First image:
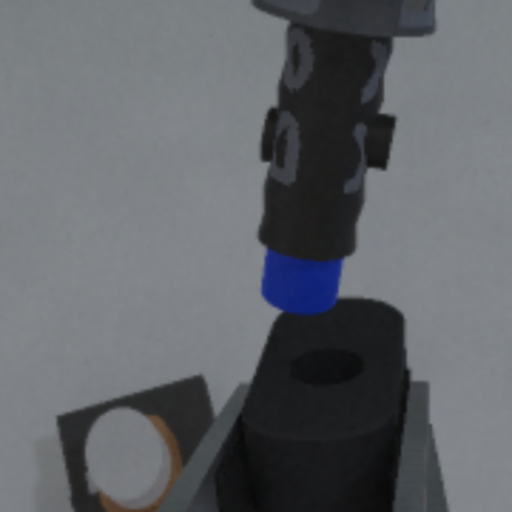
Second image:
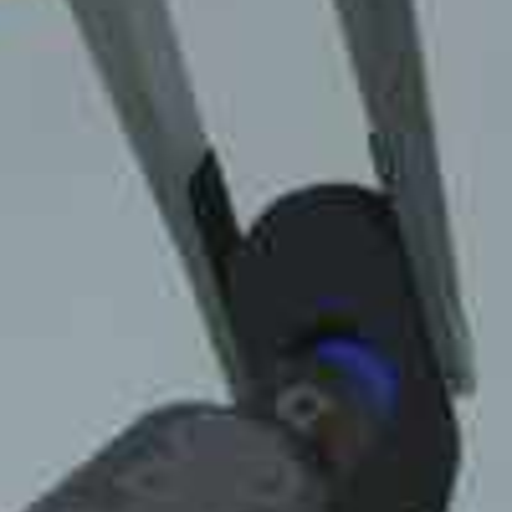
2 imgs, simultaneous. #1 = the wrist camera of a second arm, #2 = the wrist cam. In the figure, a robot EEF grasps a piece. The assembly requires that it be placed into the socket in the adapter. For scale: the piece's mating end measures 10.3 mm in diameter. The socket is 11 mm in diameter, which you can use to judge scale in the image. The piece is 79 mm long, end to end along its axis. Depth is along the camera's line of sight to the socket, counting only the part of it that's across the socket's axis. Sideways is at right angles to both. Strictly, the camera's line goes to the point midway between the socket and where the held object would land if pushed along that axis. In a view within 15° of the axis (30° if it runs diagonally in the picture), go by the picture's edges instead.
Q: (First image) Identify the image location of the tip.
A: (298, 297)
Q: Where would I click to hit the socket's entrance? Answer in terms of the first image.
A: (326, 366)
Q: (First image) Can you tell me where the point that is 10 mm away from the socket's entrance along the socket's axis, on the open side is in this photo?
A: (322, 300)
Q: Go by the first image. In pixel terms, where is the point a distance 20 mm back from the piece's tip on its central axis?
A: (319, 157)
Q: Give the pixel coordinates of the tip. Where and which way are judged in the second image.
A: (346, 386)
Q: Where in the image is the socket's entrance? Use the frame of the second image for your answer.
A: (333, 366)
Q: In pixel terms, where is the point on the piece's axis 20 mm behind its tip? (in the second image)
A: (282, 448)
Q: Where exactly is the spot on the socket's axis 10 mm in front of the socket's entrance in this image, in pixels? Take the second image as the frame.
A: (321, 393)
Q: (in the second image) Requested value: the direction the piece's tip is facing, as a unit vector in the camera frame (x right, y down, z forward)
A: [0.32, -0.44, 0.84]
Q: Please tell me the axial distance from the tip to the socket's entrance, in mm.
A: 10.7
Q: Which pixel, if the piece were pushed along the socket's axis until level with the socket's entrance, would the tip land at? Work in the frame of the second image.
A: (358, 358)
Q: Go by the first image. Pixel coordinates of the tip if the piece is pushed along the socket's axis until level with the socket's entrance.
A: (303, 367)
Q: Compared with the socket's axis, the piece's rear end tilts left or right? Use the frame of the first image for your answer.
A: Right
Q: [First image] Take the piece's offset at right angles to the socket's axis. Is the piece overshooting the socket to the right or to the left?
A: left
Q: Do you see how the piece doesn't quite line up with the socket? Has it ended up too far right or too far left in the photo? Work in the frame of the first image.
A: It's ended up too far left.
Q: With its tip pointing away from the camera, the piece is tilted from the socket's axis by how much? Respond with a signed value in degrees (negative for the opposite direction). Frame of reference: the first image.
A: 3
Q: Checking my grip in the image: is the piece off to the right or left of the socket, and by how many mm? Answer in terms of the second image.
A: Right, 2.3 mm
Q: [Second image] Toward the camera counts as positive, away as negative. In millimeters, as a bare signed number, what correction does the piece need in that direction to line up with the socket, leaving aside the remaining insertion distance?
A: -2.2
